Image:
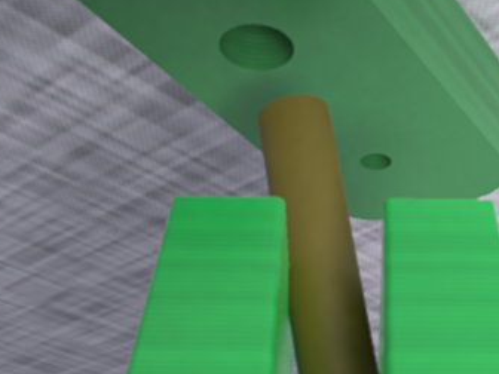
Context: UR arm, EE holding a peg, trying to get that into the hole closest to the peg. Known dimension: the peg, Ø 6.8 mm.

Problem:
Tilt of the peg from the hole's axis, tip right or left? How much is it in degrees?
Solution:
10.3° left
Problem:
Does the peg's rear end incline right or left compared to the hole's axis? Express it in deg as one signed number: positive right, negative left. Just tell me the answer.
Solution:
10.3
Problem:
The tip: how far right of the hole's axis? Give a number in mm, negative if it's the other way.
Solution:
4
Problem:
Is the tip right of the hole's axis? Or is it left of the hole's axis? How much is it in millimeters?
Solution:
4 mm right
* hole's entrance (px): (256, 47)
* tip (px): (293, 115)
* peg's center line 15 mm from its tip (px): (317, 256)
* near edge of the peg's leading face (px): (294, 94)
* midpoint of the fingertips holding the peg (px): (335, 283)
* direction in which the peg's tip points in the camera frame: [-0.18, -0.90, 0.39]
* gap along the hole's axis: 7 mm
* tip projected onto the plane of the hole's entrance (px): (295, 51)
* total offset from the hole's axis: 4 mm
